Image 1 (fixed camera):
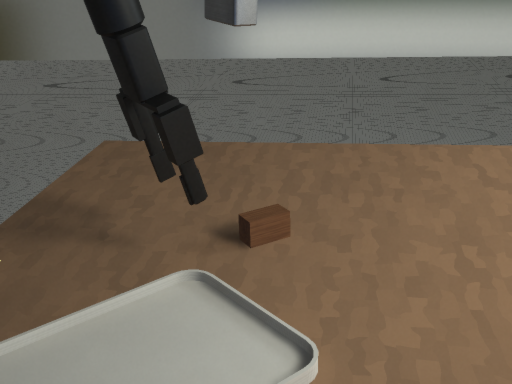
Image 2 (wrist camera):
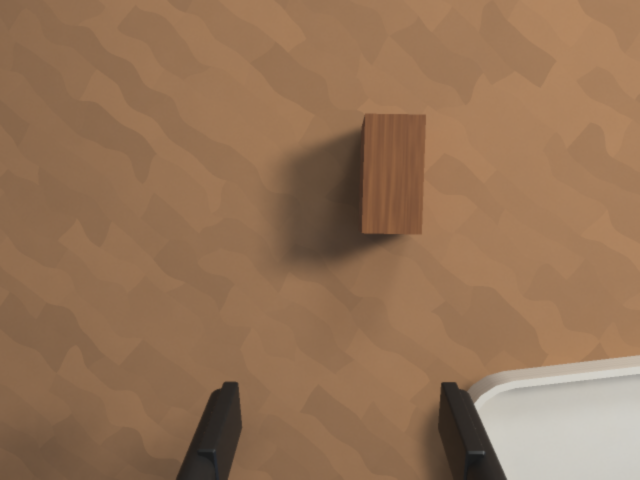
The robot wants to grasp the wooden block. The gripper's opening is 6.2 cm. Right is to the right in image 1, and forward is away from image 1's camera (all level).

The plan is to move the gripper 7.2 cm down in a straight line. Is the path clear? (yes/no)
no
